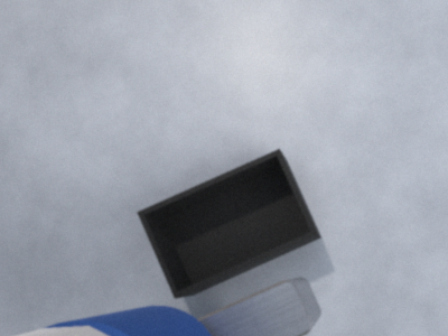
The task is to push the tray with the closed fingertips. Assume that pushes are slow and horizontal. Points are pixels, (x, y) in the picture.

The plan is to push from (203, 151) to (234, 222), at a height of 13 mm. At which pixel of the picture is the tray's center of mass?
(235, 226)

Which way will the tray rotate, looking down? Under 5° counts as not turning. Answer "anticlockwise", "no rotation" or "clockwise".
no rotation
